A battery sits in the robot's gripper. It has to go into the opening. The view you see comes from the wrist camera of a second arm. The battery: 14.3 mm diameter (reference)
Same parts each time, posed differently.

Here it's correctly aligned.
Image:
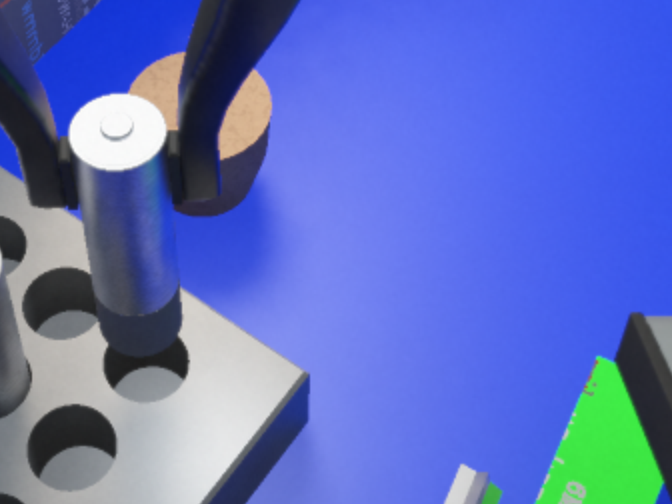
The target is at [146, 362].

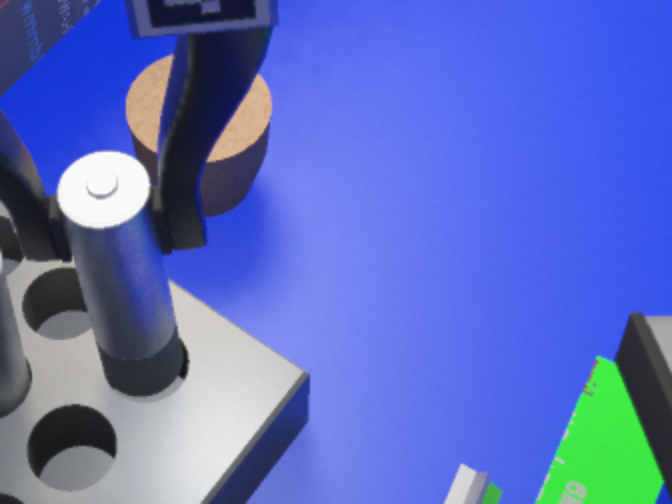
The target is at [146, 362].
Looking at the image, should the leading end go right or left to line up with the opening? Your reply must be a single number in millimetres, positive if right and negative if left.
0.5
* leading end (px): [142, 360]
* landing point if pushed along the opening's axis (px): [143, 362]
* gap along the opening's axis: 0.7 mm

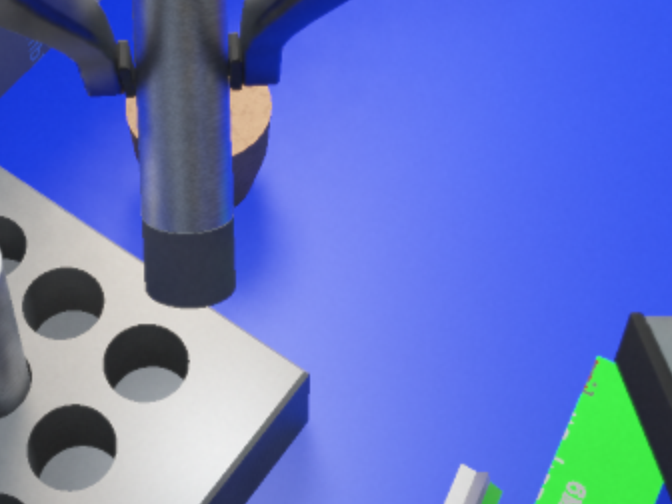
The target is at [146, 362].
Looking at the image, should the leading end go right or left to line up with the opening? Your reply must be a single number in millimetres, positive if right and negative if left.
-8.6
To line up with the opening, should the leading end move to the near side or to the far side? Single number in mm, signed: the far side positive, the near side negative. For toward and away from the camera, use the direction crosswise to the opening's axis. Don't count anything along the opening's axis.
6.9
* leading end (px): [190, 288]
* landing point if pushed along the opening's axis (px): [198, 393]
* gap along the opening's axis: 31.9 mm

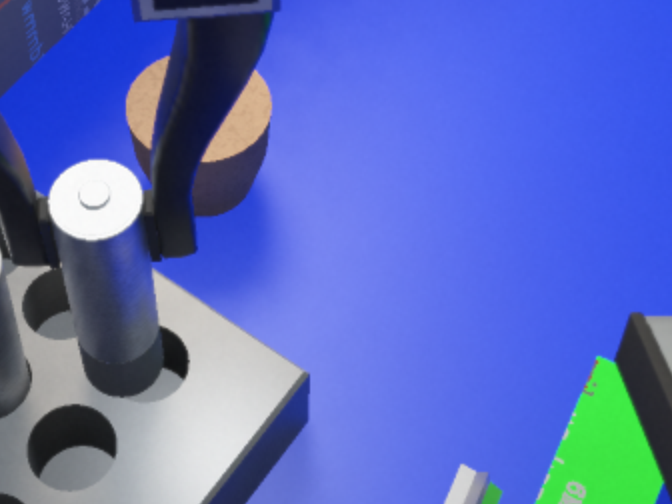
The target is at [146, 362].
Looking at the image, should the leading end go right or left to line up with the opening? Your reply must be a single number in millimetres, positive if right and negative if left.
3.9
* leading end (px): [123, 360]
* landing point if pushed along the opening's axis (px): [123, 363]
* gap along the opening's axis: 1.2 mm

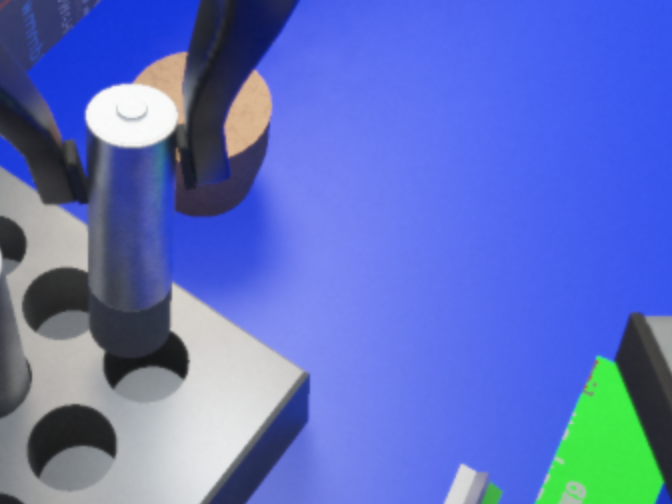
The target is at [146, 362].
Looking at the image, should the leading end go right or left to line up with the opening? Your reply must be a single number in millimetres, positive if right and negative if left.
2.0
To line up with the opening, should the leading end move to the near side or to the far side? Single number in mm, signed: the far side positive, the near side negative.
-3.6
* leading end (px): [129, 325]
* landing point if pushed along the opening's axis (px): [132, 345]
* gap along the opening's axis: 6.6 mm

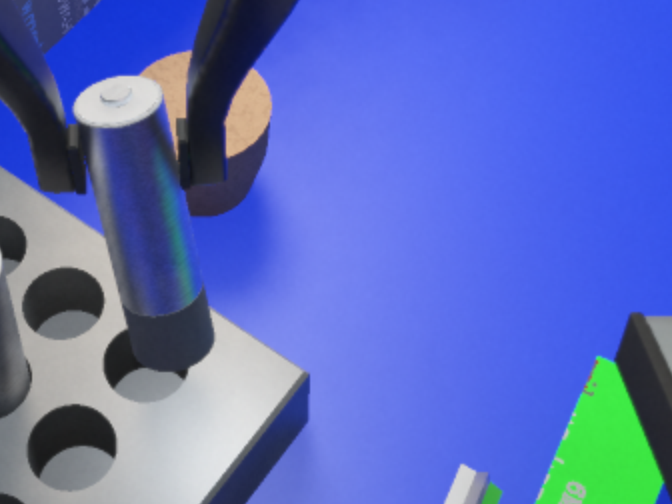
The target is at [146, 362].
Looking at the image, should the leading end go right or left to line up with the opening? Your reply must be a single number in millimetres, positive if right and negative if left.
-5.2
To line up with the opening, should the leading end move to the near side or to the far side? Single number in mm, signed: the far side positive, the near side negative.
2.3
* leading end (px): [174, 342]
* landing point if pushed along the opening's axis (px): [176, 371]
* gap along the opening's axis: 9.2 mm

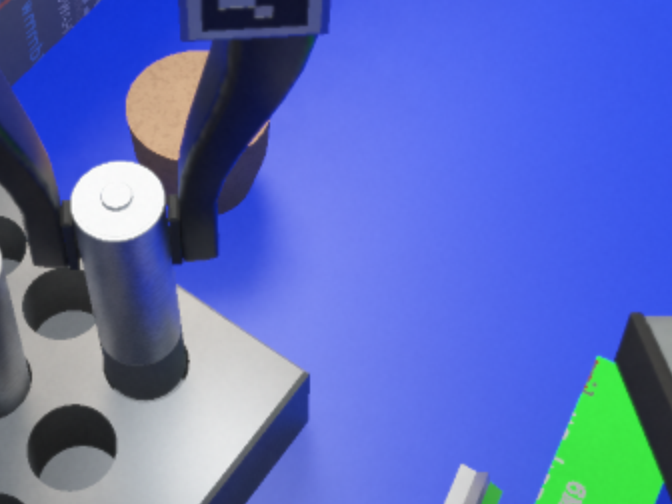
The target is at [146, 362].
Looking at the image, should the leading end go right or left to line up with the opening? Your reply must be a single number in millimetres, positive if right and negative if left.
0.0
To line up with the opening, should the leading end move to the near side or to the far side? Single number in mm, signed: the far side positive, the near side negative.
0.4
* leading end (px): [145, 363]
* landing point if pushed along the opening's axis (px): [146, 364]
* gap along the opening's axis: 0.4 mm

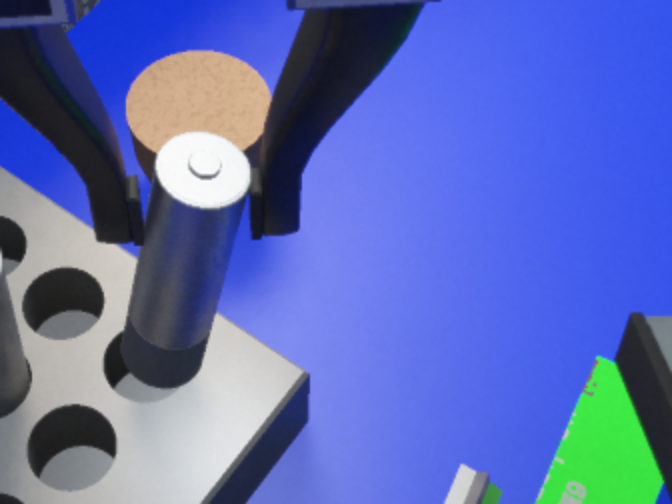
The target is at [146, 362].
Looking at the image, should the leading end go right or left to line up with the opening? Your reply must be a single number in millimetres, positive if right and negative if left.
-3.0
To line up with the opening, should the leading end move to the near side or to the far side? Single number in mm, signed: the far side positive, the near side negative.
2.5
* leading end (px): [162, 351]
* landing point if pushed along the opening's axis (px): [164, 373]
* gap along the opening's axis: 6.9 mm
